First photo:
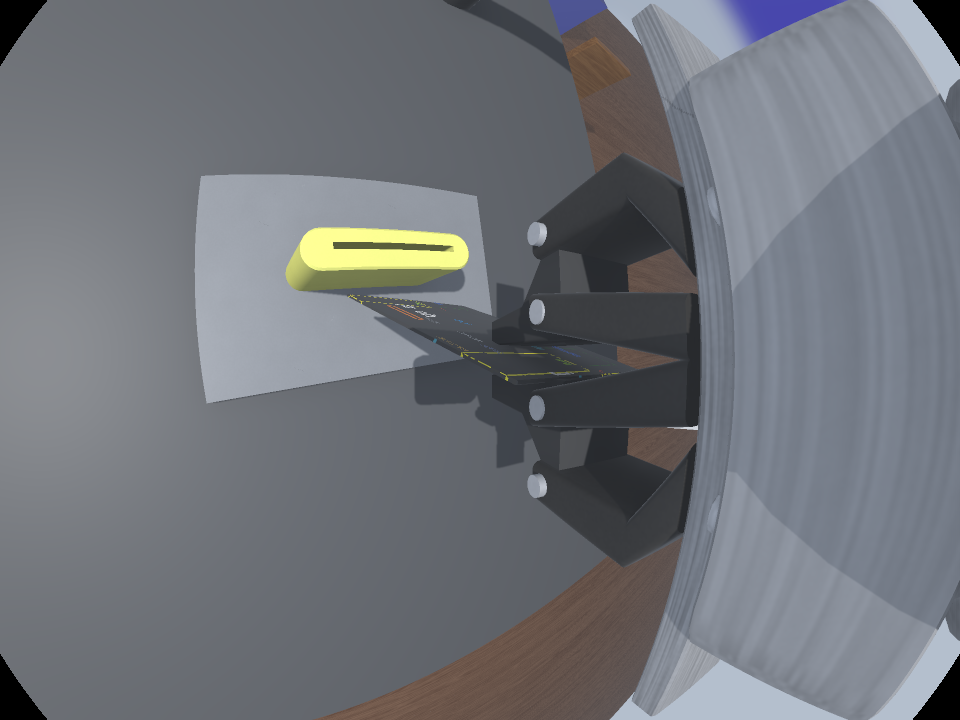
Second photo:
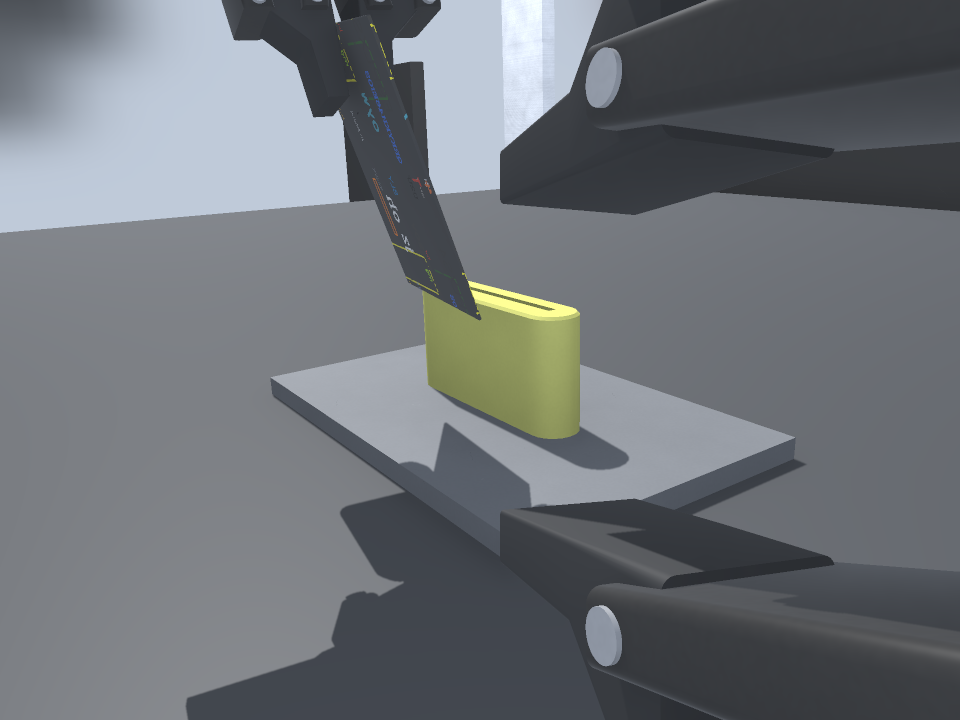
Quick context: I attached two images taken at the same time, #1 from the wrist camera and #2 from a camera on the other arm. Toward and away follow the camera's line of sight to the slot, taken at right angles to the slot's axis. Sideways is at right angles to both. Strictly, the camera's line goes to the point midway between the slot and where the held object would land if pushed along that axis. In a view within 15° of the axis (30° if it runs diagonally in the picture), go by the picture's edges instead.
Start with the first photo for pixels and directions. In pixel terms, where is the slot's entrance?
(398,246)
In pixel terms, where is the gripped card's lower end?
(410,301)
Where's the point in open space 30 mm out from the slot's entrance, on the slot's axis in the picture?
(437,221)
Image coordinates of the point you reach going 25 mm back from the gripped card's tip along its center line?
(444,314)
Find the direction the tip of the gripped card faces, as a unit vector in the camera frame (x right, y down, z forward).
[-0.63, -0.32, 0.71]
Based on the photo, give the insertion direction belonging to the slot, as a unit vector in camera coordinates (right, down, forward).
[-0.63, 0.02, 0.78]
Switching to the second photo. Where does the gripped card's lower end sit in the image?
(441,299)
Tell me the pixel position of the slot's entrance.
(499,295)
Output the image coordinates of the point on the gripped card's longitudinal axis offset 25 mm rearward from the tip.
(414,228)
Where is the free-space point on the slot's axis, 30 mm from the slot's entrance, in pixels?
(496,205)
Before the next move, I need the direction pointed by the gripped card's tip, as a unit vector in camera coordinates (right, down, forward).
[0.32, 0.84, 0.45]
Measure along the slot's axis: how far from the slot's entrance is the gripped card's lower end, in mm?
2.6 mm
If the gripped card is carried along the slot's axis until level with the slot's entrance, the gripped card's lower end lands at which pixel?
(442,307)
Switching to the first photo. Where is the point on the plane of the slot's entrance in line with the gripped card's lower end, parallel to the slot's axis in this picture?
(407,302)
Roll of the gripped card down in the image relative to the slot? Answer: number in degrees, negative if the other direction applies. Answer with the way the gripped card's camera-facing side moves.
-8
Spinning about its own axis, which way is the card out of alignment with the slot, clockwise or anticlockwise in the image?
It's out clockwise.
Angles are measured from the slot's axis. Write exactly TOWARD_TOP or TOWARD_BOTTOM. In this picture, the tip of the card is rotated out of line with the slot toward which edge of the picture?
TOWARD_TOP
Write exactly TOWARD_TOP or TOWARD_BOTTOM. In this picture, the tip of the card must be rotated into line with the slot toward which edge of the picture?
TOWARD_BOTTOM
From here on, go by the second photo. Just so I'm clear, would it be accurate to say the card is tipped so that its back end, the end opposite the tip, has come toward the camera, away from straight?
Yes
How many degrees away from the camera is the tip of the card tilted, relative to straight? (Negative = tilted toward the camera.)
11°
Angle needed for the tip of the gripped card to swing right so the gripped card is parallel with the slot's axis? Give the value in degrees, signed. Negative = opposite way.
-17
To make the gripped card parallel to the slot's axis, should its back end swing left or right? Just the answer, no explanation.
Right
